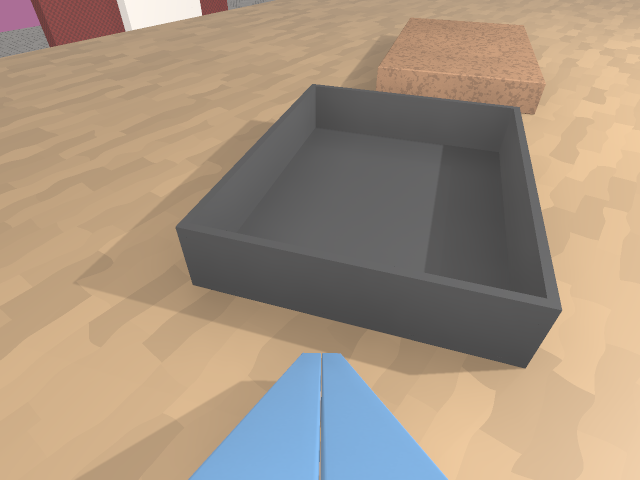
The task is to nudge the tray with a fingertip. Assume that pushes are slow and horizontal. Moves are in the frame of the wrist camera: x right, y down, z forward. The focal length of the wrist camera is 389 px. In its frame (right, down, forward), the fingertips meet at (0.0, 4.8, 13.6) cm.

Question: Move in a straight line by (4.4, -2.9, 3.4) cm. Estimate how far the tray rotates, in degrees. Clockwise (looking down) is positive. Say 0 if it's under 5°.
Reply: -11

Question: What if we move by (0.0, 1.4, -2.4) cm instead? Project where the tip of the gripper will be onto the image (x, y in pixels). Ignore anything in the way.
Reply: (321, 457)
